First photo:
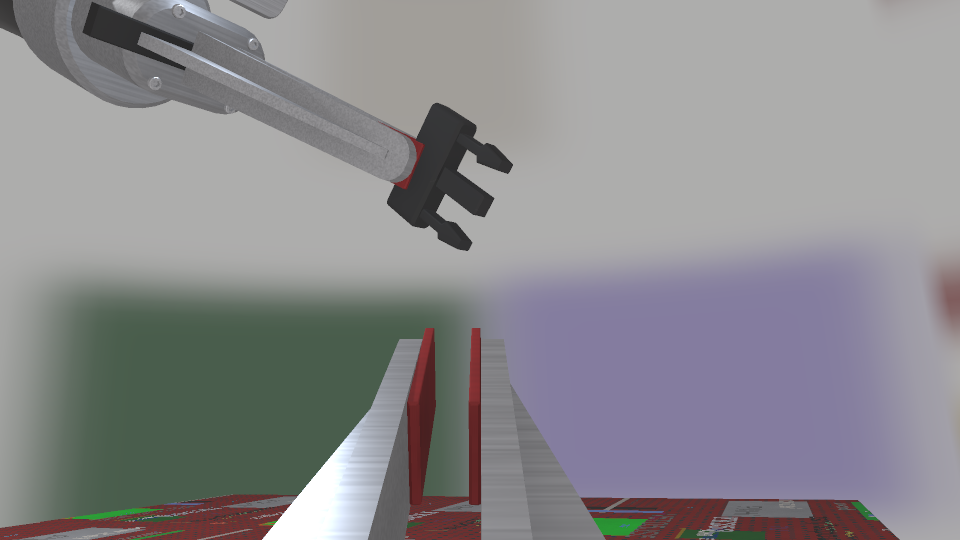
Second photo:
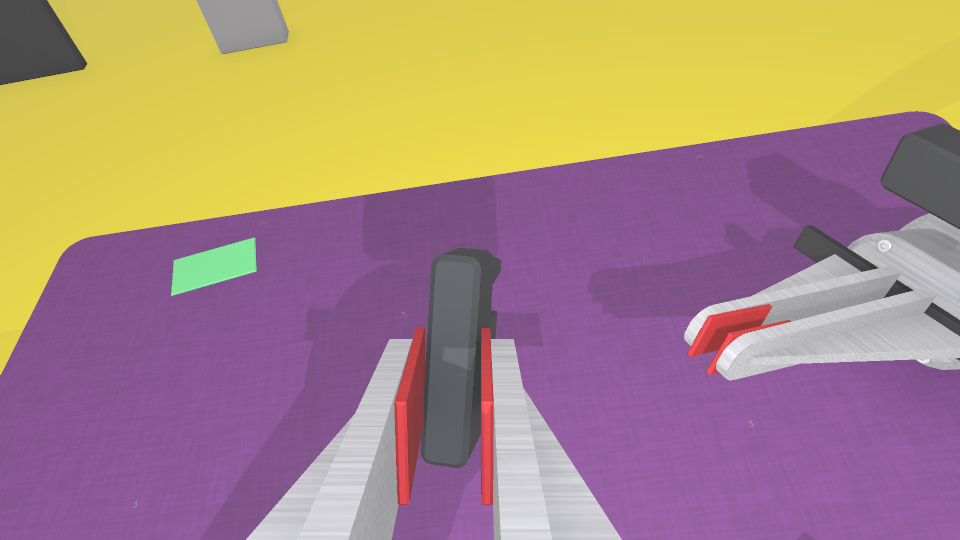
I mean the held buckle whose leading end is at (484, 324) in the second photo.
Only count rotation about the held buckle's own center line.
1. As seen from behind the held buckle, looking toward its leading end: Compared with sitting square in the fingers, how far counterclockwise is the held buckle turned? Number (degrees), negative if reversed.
-4

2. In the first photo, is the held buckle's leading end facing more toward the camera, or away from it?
Toward
